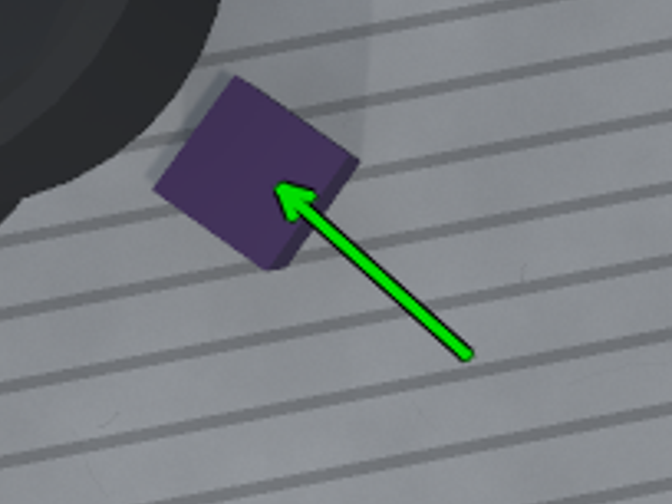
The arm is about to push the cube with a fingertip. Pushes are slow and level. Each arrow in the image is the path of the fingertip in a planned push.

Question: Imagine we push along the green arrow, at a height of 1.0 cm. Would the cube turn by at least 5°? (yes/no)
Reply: no
